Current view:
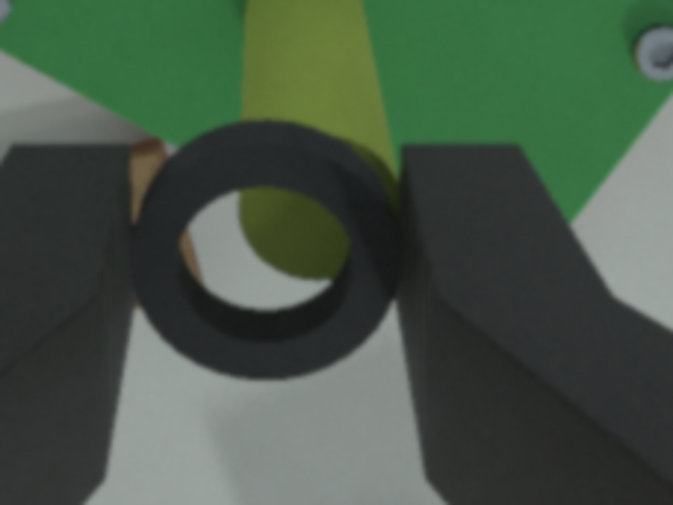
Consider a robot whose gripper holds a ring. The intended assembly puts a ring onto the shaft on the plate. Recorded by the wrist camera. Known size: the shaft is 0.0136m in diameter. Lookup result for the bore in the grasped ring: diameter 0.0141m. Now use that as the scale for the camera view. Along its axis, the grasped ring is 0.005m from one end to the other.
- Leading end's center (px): [265, 235]
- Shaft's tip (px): [320, 209]
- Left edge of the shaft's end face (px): [237, 212]
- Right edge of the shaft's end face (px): [402, 206]
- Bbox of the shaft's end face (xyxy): [238, 135, 402, 281]
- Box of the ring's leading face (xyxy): [136, 118, 394, 345]
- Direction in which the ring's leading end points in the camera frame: [0.00, -0.32, 0.95]
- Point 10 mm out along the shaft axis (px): [325, 276]
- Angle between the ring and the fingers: 0°
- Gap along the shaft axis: 0 mm
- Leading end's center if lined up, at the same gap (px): [320, 210]
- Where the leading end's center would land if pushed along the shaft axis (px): [265, 234]

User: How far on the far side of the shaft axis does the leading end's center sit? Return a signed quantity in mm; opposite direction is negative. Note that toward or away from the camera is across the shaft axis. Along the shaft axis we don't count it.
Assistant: 2

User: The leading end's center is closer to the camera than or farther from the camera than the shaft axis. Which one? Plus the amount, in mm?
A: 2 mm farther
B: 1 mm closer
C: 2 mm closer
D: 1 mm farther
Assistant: A
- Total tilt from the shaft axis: 0°
